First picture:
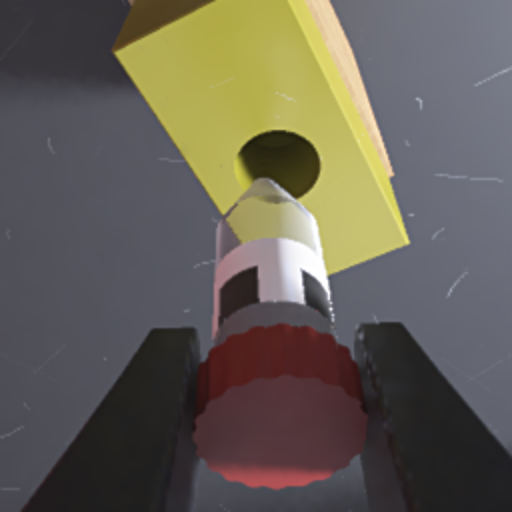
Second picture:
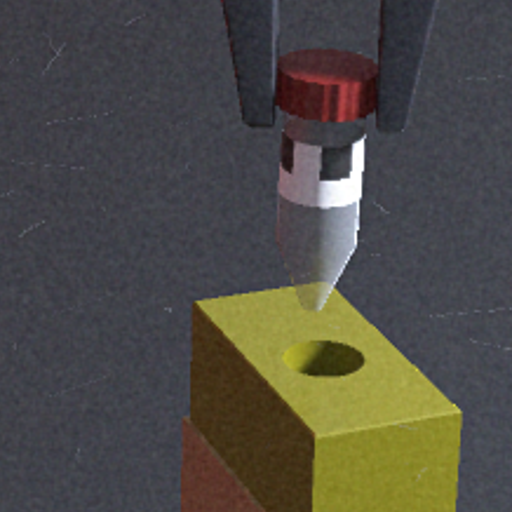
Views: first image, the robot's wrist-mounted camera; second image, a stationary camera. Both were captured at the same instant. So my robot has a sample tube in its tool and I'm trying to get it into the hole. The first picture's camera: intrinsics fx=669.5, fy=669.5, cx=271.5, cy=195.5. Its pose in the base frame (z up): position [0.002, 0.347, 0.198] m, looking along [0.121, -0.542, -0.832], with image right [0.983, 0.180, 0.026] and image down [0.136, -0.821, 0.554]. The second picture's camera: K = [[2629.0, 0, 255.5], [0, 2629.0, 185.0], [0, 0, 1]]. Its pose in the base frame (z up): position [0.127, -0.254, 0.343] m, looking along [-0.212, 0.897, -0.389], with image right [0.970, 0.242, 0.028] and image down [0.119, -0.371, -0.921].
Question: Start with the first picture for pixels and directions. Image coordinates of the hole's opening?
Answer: (277,168)
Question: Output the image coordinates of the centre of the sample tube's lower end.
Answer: (263,187)
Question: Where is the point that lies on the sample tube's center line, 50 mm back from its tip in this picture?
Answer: (277,383)
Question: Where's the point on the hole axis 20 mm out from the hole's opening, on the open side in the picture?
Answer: (281,222)
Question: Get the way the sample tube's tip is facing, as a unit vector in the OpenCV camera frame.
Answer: [-0.05, -0.56, 0.83]
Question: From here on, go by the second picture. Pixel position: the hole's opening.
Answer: (323,358)
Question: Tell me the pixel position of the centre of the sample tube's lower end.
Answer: (311,306)
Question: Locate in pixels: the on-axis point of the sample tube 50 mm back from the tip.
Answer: (325,102)
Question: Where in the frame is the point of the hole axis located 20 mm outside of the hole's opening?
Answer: (327,279)
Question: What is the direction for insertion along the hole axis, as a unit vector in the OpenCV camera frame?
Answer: [-0.03, 0.92, 0.39]
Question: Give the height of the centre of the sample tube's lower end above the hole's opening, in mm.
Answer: 12 mm
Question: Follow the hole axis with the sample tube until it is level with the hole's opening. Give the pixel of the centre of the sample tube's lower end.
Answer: (309,352)
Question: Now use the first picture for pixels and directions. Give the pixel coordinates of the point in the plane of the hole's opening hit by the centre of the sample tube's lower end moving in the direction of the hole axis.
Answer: (262,157)
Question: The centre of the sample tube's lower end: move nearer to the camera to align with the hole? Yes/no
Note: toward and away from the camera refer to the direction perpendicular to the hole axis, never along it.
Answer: No
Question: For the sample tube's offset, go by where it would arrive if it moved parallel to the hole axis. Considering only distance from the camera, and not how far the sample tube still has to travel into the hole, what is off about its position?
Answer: It is too close to the camera
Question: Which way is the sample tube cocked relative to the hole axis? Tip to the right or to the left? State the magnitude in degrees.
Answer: Left, 1.4°
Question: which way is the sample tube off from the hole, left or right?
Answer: left
